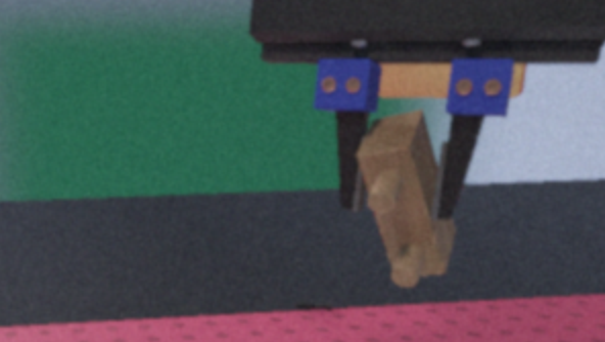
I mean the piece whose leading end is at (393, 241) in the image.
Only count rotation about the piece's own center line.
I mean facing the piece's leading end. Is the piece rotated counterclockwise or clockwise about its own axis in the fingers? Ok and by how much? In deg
counterclockwise, 16 deg
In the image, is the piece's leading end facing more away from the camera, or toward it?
toward
